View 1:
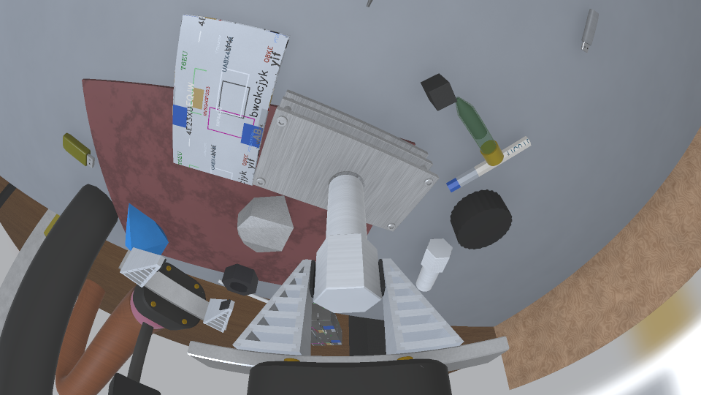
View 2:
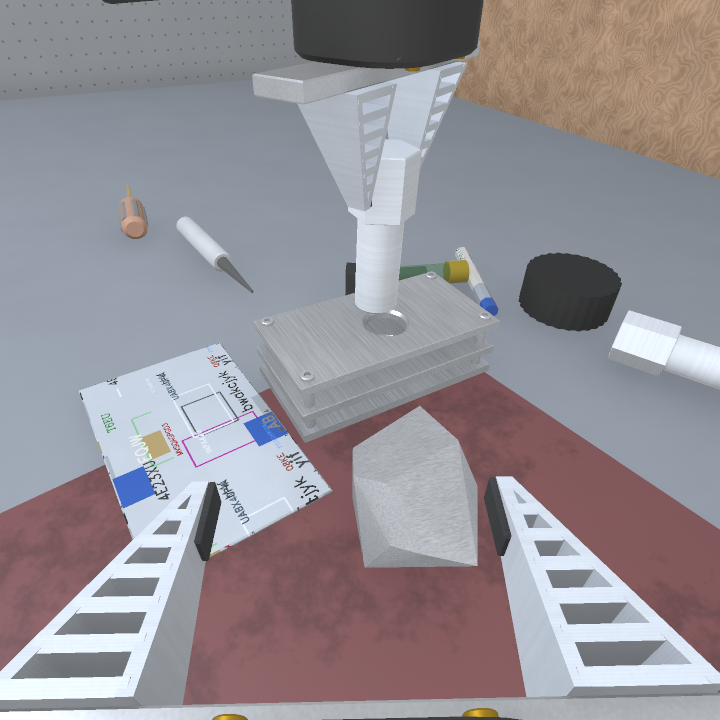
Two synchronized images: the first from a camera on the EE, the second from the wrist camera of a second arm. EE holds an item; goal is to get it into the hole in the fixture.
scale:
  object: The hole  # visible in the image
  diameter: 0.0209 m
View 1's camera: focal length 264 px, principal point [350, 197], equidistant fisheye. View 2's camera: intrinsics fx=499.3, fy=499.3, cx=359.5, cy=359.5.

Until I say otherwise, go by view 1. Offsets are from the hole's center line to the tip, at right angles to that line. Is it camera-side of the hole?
Yes.
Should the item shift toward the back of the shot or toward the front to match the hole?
Toward the back
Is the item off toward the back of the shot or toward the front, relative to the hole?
Toward the front
